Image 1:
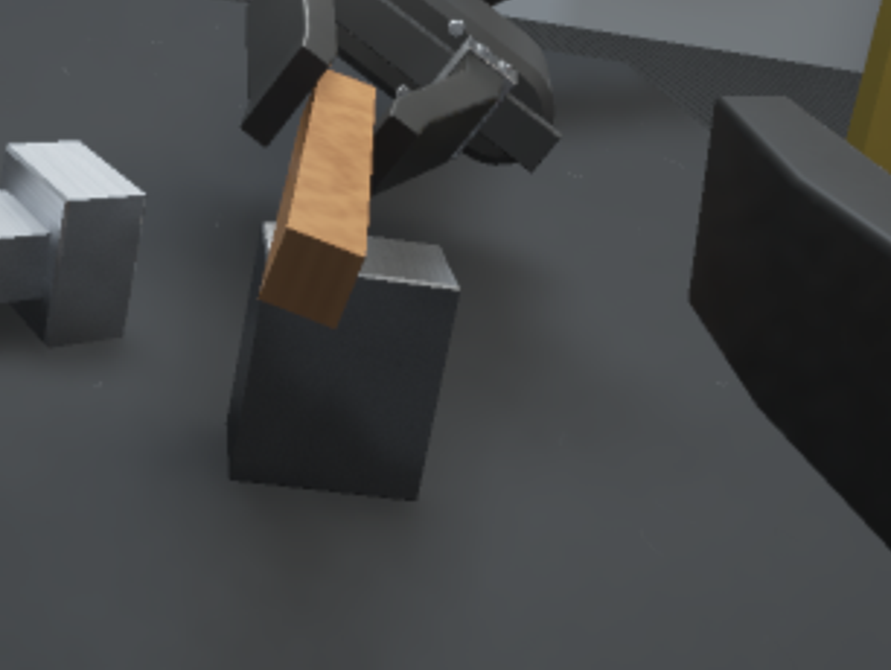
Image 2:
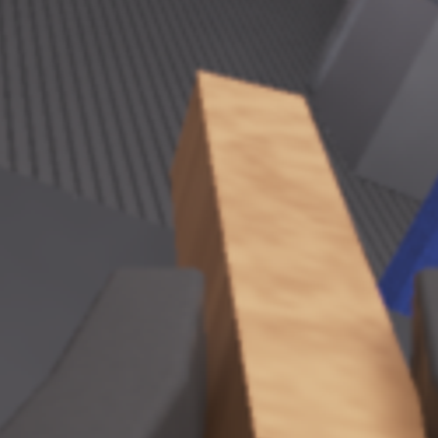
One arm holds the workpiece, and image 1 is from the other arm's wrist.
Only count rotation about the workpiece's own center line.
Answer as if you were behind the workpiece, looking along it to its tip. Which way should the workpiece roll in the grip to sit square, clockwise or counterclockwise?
Counterclockwise
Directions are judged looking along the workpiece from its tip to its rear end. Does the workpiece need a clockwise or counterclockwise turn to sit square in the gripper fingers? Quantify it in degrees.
Clockwise, 16 deg
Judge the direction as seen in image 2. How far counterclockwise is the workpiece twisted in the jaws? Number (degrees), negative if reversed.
-16
